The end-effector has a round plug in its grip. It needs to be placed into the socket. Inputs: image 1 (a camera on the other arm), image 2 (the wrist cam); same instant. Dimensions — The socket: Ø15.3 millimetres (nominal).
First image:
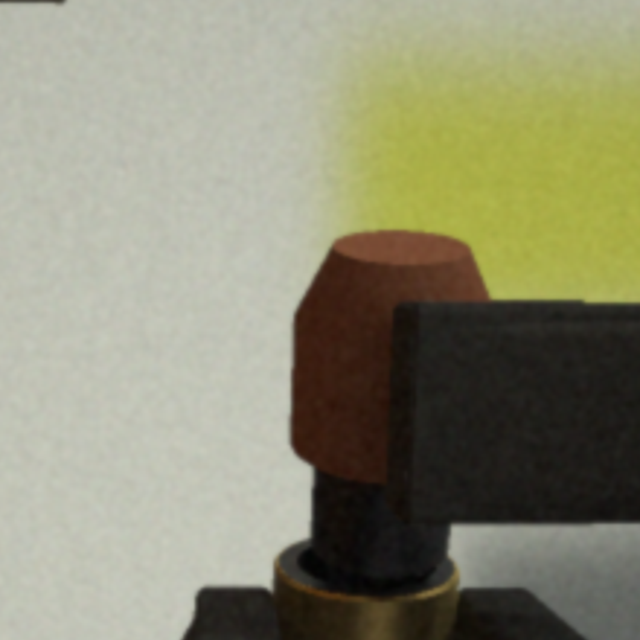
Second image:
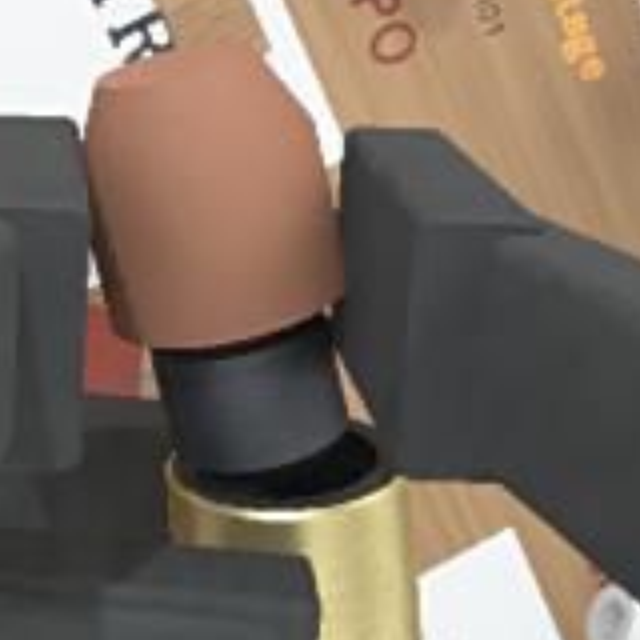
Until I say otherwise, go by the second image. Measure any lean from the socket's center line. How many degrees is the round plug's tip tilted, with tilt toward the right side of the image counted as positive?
8°
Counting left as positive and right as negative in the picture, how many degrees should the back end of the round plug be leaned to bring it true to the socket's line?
-8°
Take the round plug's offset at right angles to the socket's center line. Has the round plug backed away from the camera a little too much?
No
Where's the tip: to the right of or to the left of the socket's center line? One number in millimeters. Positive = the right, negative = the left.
-2
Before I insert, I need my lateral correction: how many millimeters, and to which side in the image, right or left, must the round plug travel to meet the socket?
2 mm, right
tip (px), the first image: (377, 561)
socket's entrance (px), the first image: (365, 563)
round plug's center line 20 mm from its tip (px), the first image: (390, 387)
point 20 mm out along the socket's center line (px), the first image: (374, 384)
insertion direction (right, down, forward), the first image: [0.00, 0.94, 0.35]
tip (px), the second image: (266, 455)
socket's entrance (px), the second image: (286, 458)
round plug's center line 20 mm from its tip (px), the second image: (212, 230)
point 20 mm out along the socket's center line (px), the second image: (269, 230)
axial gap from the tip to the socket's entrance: 1 mm
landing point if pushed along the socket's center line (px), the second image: (267, 465)
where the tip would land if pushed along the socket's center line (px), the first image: (377, 568)
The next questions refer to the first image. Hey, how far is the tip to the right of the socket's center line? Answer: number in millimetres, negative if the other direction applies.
1
